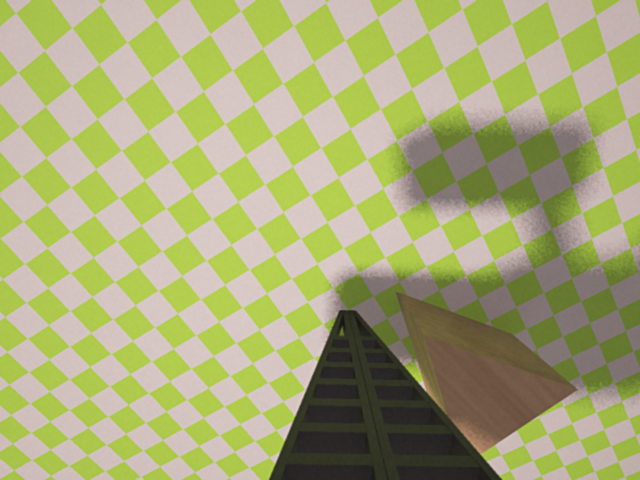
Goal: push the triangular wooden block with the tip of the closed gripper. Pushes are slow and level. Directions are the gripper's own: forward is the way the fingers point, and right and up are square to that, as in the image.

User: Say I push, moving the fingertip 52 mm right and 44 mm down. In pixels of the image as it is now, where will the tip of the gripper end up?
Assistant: [450, 401]

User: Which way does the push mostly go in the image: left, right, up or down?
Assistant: right

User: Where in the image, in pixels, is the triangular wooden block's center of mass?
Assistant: [464, 367]

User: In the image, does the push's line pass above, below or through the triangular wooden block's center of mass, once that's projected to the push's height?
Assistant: Below it

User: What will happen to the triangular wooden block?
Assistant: It slides, and turns counterclockwise by about 20° (seen from above).

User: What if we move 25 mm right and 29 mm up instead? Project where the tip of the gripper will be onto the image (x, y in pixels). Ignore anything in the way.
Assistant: [412, 254]

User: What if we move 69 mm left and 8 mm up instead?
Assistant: [185, 294]

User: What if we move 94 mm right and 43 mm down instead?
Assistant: [536, 402]
